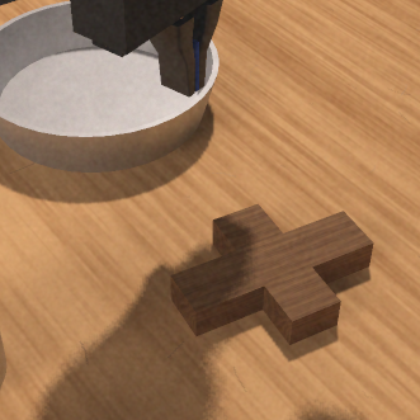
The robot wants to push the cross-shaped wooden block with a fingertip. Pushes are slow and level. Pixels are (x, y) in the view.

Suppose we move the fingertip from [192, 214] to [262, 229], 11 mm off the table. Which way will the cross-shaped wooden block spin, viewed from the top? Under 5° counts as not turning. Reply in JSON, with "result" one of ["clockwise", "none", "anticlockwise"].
{"result": "clockwise"}
